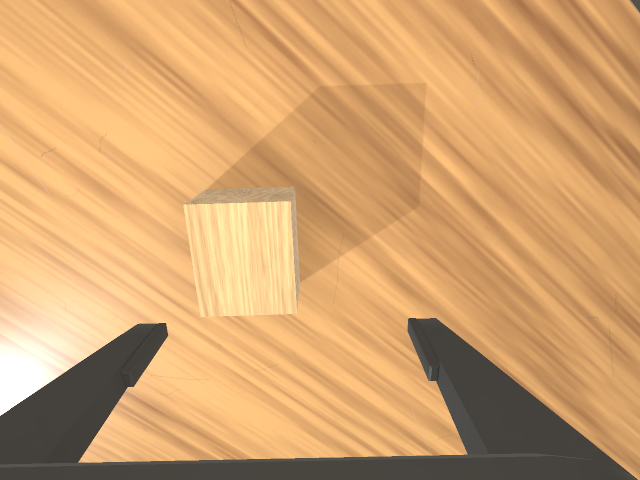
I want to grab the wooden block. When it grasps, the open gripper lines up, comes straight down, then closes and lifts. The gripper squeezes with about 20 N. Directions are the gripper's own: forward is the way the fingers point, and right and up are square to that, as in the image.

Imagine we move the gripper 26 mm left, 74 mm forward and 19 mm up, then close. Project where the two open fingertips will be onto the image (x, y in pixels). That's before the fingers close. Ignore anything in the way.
[168, 212] and [321, 209]

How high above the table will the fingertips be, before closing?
11 mm

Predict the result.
It's held firmly, and lifts cleanly.

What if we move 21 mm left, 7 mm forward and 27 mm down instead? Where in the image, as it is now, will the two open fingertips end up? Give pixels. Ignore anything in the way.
[127, 385] and [338, 381]

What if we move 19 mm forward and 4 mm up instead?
[186, 289] and [395, 285]
